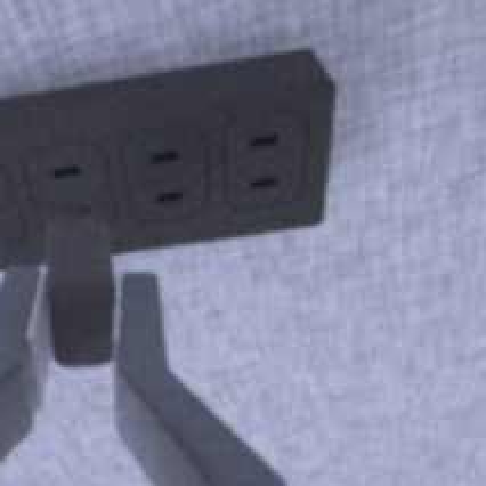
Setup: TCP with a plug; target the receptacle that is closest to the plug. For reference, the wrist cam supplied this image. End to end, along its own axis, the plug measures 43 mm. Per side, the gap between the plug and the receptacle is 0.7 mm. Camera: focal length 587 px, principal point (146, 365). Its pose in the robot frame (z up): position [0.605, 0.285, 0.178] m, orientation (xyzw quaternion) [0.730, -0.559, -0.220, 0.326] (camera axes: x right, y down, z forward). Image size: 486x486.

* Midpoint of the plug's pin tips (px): (74, 226)
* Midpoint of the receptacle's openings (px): (71, 192)
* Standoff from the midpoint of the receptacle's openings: 12.0 mm
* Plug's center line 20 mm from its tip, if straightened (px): (71, 269)
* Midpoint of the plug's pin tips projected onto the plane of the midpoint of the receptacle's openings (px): (76, 203)
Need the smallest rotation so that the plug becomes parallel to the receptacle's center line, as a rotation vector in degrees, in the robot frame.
[-5, -2, 0]
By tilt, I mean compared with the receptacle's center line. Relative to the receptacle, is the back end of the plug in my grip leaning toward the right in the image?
Yes
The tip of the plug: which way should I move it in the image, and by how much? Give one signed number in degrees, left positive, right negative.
-5.1°
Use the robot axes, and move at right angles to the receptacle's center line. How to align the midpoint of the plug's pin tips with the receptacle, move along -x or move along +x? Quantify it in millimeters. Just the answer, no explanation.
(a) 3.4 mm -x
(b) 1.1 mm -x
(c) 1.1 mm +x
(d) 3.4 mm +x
d
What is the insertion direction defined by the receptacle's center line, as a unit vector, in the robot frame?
[0.00, 0.00, -1.00]
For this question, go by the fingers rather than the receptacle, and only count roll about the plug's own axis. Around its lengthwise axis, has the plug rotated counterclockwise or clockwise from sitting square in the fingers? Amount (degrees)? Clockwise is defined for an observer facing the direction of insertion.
0.1 degrees counterclockwise
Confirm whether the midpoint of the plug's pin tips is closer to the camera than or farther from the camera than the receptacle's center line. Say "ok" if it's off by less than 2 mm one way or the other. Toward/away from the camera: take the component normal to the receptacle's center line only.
Farther
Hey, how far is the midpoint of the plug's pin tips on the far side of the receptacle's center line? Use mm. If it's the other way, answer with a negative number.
3.6
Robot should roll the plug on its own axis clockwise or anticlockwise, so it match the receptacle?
anticlockwise
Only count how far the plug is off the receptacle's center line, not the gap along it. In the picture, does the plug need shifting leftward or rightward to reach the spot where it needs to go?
It needs shifting leftward.
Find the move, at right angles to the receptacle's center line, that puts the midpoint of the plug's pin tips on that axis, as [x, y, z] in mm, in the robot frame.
[3.4, 2.0, 0.0]
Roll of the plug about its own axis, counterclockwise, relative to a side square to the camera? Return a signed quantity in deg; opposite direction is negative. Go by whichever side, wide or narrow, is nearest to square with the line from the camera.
-2.4
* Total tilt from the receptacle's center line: 5.3 degrees
